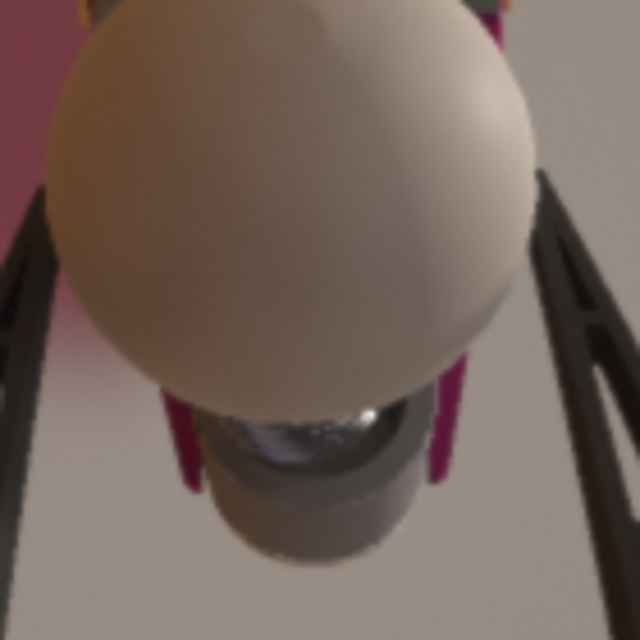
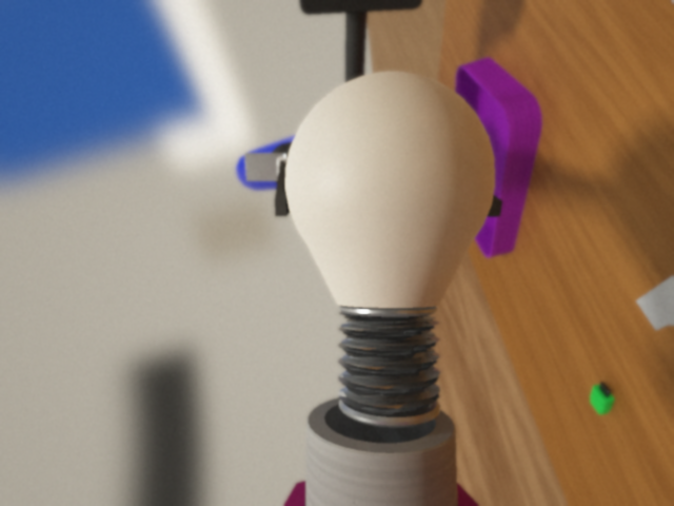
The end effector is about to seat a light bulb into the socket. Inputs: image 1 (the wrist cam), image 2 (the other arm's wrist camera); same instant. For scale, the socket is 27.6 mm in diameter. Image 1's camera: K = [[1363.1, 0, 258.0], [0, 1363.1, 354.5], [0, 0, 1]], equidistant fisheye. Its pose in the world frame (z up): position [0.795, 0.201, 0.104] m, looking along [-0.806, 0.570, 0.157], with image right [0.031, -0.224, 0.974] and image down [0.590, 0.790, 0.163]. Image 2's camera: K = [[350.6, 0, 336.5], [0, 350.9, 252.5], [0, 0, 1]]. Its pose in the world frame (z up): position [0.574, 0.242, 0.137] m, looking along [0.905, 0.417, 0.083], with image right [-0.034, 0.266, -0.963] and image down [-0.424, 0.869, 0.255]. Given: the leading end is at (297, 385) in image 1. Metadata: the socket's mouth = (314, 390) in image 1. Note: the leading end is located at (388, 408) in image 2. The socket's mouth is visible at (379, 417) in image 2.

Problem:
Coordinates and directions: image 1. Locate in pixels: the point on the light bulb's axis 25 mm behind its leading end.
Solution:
(295, 310)
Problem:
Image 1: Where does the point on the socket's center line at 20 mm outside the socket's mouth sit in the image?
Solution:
(314, 332)
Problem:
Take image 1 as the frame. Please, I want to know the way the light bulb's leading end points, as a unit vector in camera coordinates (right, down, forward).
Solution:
[0.04, 0.41, 0.91]
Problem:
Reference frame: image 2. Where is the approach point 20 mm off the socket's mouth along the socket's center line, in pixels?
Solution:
(378, 336)
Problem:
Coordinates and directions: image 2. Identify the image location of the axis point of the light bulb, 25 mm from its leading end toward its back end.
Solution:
(387, 307)
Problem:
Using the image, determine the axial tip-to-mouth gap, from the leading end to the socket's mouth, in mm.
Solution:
2.3
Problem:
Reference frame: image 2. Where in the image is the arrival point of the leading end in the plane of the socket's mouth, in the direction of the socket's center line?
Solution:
(388, 417)
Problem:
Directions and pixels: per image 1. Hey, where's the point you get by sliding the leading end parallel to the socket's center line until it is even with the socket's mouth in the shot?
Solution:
(298, 391)
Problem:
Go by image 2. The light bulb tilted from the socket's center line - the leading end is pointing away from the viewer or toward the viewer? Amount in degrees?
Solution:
1° toward
